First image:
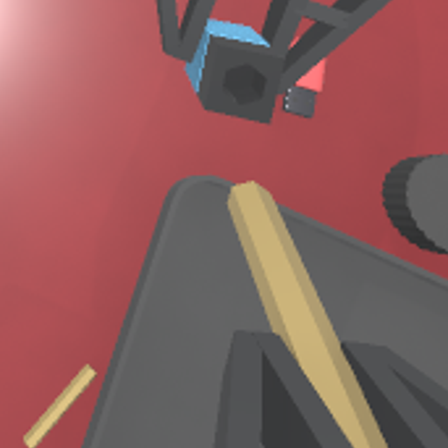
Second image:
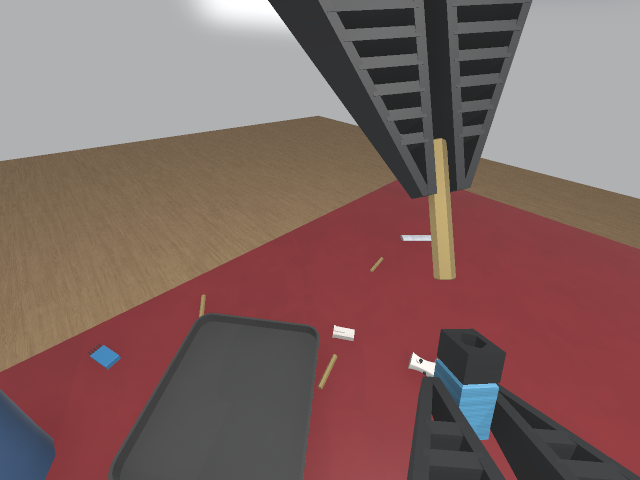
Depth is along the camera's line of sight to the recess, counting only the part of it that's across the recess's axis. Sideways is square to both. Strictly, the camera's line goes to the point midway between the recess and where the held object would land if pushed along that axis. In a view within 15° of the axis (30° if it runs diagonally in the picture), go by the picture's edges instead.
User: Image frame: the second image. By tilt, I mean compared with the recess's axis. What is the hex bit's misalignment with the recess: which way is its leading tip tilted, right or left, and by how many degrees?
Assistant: Right, 11 degrees
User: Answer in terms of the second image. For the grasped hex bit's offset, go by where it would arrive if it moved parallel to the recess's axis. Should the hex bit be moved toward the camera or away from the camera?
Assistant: toward the camera
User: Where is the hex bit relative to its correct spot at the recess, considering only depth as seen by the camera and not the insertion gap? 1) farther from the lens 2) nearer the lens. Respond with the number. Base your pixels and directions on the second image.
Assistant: 1
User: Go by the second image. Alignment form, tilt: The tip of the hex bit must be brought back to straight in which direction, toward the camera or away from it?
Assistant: The tip must be brought back 6° away from the camera.
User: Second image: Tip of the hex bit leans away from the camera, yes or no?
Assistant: No
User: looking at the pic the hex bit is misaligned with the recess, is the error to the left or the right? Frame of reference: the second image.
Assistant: to the left
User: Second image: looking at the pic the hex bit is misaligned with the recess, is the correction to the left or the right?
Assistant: to the right
